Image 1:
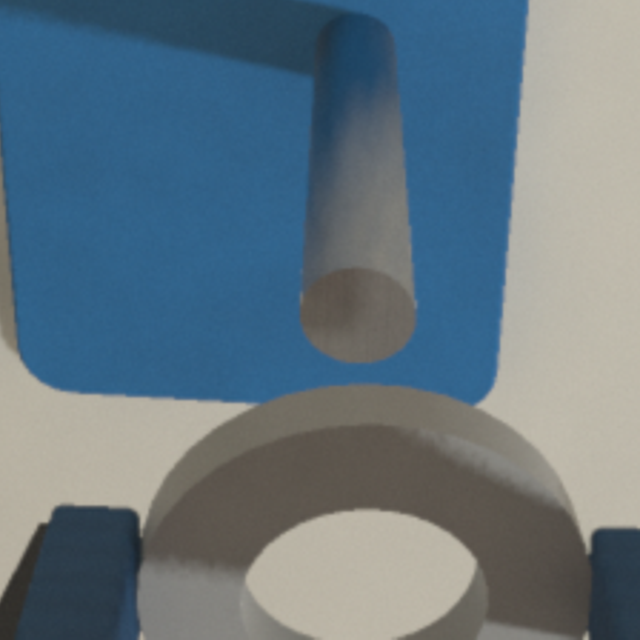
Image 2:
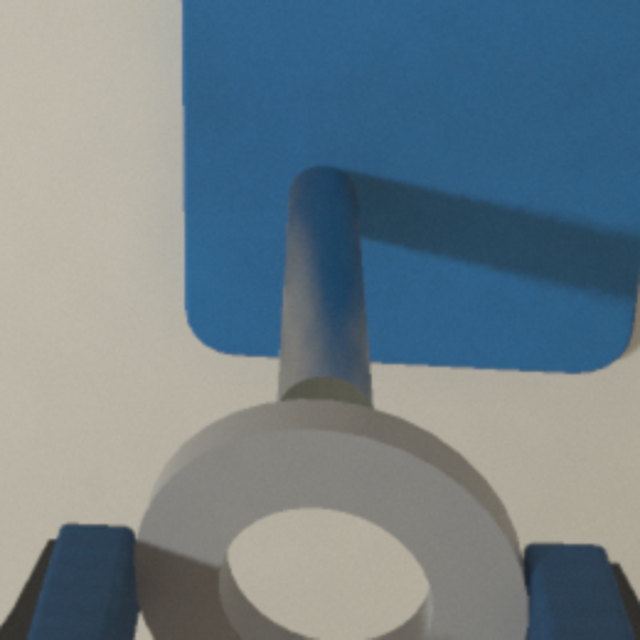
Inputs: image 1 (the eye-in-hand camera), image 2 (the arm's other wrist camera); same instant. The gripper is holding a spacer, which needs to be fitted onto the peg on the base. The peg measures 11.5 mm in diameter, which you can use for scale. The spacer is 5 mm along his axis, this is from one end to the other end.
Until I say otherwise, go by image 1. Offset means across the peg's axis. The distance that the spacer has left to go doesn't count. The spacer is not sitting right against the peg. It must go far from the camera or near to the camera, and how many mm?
Near to the camera, by 3.6 mm.
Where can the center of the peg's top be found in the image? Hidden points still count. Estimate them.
(357, 316)
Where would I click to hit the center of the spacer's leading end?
(358, 557)
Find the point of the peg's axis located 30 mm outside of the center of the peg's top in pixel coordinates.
(359, 560)
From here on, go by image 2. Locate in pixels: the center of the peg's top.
(325, 418)
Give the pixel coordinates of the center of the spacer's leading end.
(327, 559)
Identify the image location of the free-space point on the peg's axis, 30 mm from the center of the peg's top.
(327, 621)
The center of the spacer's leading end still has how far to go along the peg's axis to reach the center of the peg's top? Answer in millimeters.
26.3 mm
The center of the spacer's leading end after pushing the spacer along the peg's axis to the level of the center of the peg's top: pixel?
(325, 392)
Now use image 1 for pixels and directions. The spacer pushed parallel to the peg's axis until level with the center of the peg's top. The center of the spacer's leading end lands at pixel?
(357, 346)
